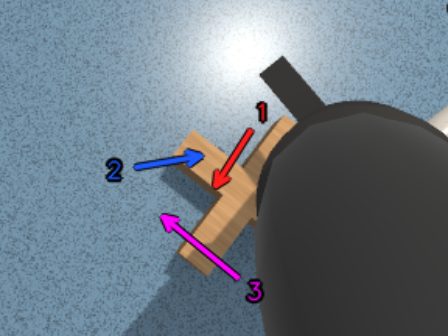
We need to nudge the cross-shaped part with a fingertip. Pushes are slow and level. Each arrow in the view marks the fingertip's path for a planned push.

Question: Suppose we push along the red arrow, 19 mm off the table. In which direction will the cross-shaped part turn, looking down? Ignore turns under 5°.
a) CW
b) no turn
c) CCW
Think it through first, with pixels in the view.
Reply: The push goes from (250, 130) to (215, 185).
In the view, it goes mostly down.
The center of mass is at (242, 194).
The push's line passes left of the center of mass.
Pushing down, left of the center of mass, turns it counterclockwise.
Answer: c
